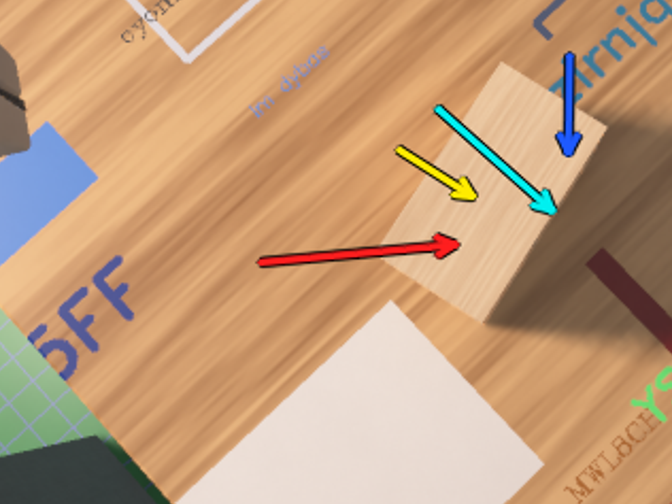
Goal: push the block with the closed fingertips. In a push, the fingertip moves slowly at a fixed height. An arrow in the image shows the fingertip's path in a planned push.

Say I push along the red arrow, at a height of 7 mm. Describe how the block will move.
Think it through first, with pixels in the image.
The push goes from (261, 262) to (454, 244).
In the image, it goes mostly right.
The center of mass is at (492, 202). Projected to the push's height, it's at (492, 209).
The push's line passes below the center of mass.
Pushing right, below the center of mass, turns it counterclockwise.
Answer: It slides, and turns counterclockwise by about 20° (seen from above).
